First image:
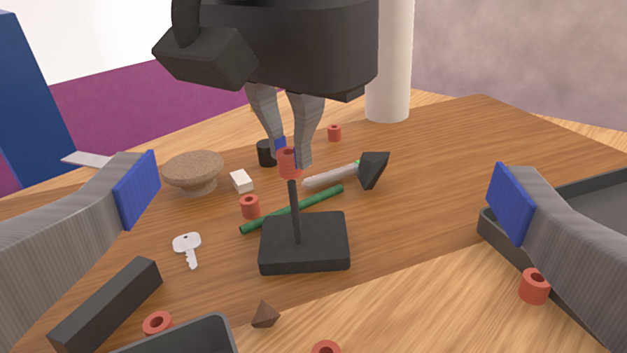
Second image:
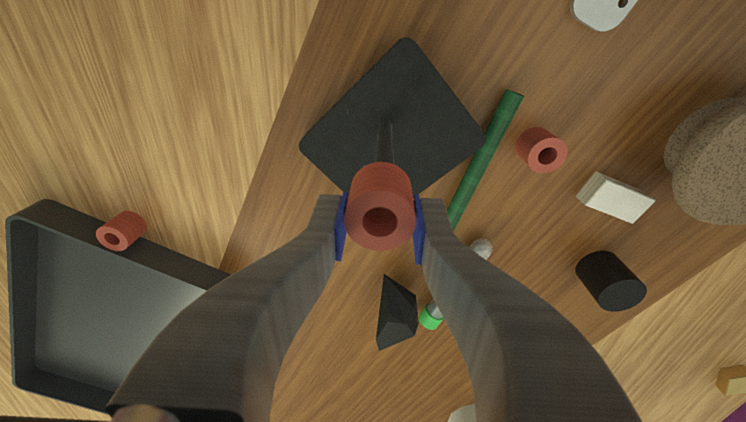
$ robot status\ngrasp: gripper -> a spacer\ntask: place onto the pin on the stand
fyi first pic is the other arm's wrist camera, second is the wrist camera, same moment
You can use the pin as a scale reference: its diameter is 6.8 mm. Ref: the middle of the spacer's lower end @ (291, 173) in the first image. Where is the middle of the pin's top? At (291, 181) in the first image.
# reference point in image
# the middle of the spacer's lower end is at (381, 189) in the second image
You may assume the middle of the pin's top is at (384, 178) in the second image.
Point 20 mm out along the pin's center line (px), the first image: (288, 158)
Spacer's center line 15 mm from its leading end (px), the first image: (288, 155)
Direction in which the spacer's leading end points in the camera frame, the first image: [0.08, 0.85, 0.52]
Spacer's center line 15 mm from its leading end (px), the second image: (380, 215)
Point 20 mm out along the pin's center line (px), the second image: (383, 210)
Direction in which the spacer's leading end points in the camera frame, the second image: [0.04, -0.51, 0.86]
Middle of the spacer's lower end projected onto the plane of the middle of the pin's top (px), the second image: (381, 178)
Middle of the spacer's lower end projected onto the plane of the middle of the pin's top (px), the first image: (292, 182)
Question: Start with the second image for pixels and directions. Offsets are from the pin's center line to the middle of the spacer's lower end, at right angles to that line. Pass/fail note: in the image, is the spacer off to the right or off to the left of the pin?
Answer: Off to the left
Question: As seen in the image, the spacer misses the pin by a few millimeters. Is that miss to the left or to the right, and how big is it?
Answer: To the left, 0.9 mm
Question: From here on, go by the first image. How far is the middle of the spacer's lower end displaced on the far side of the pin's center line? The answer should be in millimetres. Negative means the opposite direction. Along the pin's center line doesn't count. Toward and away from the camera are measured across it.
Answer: -0.6
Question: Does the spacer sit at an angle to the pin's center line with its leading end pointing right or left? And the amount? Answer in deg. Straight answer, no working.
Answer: 0 degrees
